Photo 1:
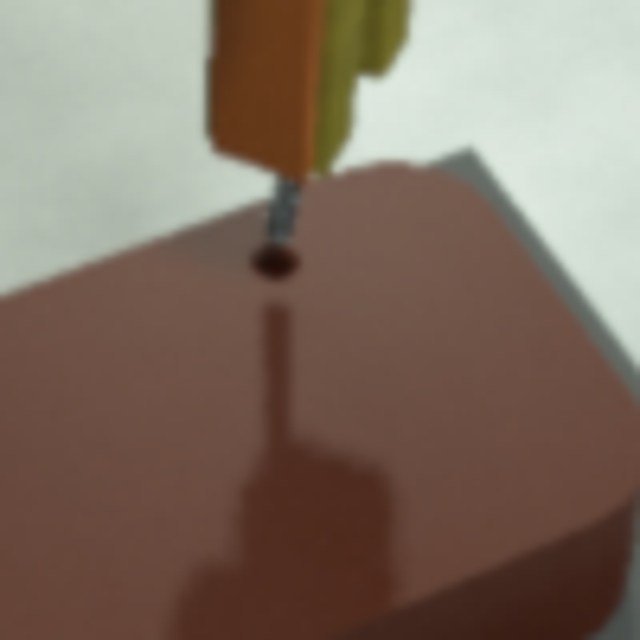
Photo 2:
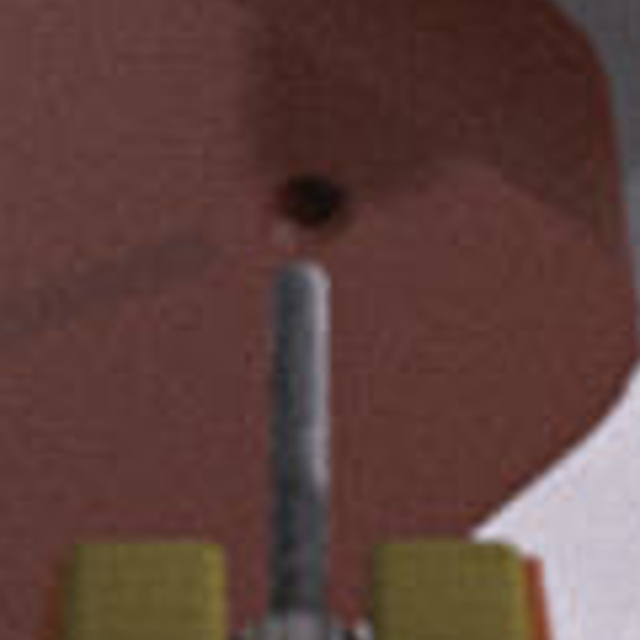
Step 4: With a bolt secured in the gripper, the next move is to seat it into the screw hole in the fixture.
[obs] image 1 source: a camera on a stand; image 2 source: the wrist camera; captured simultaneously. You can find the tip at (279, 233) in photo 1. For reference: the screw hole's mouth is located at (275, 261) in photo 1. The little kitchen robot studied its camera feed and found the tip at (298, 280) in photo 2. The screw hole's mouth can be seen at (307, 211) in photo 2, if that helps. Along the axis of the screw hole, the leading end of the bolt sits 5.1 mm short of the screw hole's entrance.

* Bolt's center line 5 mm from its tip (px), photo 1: (284, 201)
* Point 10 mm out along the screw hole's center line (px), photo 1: (278, 195)
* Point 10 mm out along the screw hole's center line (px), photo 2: (309, 336)
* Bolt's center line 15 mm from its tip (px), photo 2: (297, 500)
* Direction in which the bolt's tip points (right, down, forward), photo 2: [0.00, -0.79, 0.61]
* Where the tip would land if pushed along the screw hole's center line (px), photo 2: (298, 218)
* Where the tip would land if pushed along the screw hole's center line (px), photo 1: (277, 267)

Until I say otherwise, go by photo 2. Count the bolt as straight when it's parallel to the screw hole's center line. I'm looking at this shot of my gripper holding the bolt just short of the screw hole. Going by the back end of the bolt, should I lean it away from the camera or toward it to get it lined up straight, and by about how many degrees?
Toward the camera, 5°

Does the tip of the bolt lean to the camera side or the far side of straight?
It leans to the camera side, by 5°.

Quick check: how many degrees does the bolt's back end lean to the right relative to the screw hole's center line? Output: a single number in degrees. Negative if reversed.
-1
